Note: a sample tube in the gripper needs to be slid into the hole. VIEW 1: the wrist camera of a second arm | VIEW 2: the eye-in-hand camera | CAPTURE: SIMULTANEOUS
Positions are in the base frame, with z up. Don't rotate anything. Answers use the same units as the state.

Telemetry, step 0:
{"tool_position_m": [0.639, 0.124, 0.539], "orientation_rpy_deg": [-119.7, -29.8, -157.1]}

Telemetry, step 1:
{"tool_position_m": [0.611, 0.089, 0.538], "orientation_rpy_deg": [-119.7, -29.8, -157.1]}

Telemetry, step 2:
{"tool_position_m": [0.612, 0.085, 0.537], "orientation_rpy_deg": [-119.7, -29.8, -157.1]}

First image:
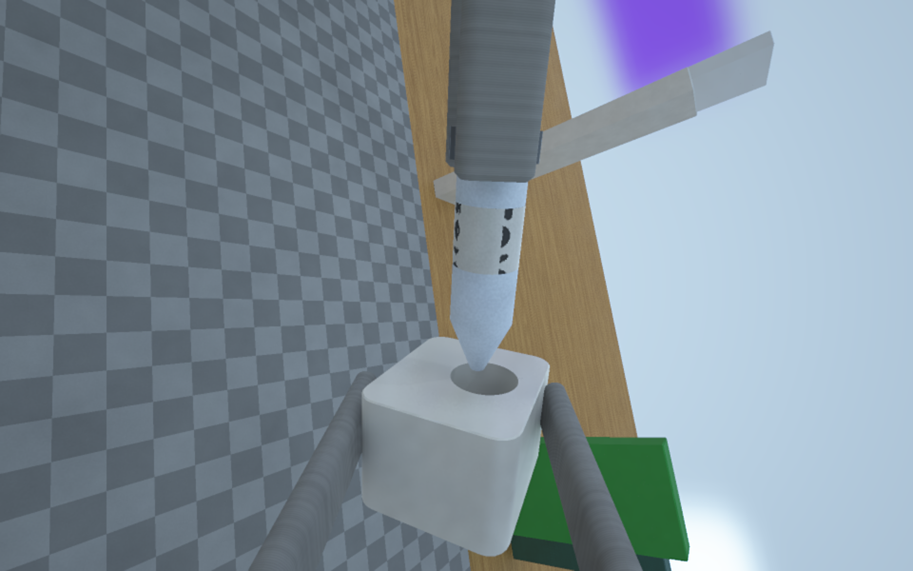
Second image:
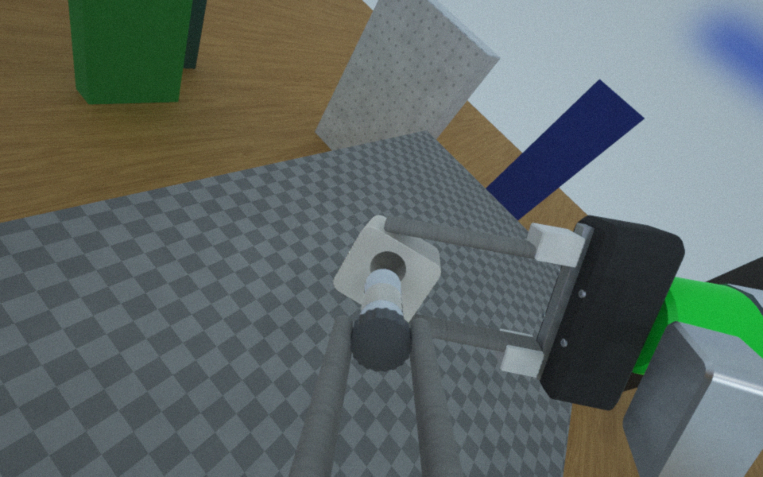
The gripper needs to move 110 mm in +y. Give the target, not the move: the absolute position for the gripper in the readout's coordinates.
[0.612, 0.195, 0.537]

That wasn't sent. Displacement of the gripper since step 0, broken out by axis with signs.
[-0.027, -0.039, -0.002]

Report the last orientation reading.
[-119.7, -29.8, -157.1]
